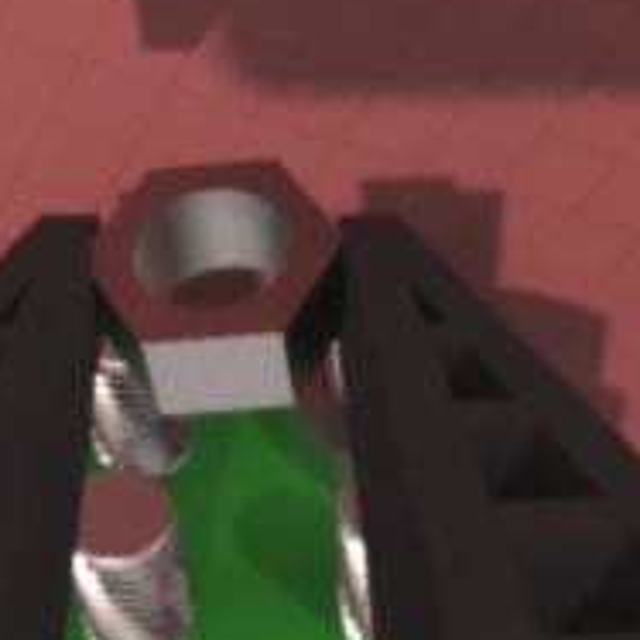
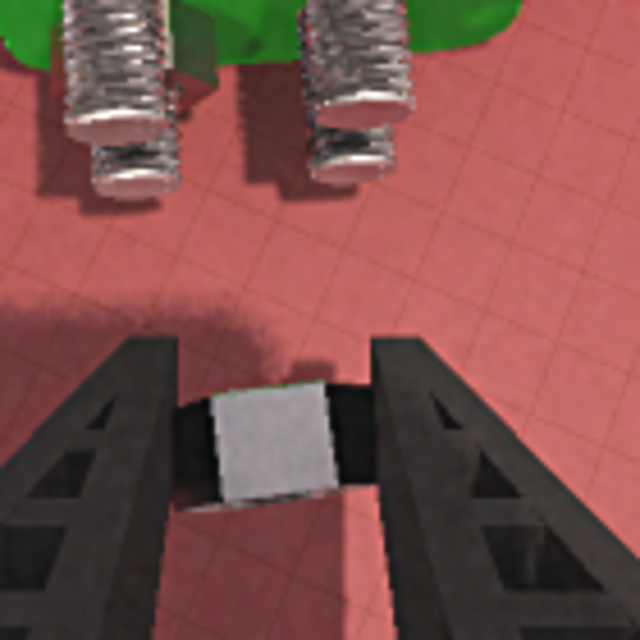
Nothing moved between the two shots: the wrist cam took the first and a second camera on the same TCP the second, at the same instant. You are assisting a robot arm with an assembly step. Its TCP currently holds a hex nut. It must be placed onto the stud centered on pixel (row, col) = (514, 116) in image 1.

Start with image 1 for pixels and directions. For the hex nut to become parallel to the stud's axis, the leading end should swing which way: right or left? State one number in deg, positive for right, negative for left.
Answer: -3
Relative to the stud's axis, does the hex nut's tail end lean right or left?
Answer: Left
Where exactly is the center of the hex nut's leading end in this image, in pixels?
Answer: (227, 322)
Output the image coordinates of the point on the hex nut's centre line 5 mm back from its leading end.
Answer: (218, 279)
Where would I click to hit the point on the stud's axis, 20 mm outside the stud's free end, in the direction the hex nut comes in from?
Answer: (85, 373)
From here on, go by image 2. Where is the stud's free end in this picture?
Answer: (365, 115)
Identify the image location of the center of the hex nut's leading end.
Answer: (267, 397)
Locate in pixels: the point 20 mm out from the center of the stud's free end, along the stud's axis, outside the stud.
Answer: (386, 329)
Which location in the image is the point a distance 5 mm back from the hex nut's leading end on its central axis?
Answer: (275, 456)
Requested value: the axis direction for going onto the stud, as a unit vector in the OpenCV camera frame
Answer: [-0.07, -0.94, 0.35]
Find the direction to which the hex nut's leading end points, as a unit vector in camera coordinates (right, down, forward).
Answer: [-0.13, -0.93, 0.35]
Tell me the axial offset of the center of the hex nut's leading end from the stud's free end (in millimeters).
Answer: 25.1
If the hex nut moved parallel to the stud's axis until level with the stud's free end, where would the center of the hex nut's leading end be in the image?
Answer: (249, 123)
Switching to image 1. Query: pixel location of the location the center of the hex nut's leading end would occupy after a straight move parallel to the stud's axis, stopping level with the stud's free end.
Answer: (247, 507)
